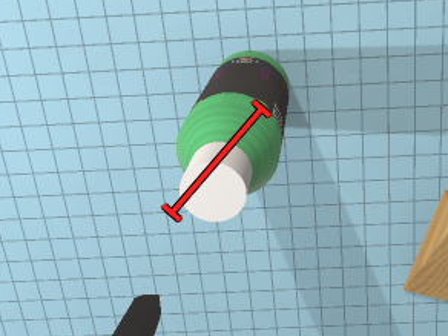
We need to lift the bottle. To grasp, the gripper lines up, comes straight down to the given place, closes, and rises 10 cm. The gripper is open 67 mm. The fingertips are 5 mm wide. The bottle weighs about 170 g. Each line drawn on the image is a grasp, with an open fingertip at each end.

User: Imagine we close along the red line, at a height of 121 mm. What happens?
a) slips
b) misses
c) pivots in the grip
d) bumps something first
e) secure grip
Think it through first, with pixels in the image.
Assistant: Open fingertips: (171, 212) and (261, 108)
Way in: clear.
The fingers overlap it by 20 mm from their tips.
Width at the pads: 27 mm
Once gripped, the pads press on it head-on.
Weight: about 170 g
Center of mass: (238, 122), 4 mm horizontally from the middle of where it's gripped
The pads can hold that.
Answer: e
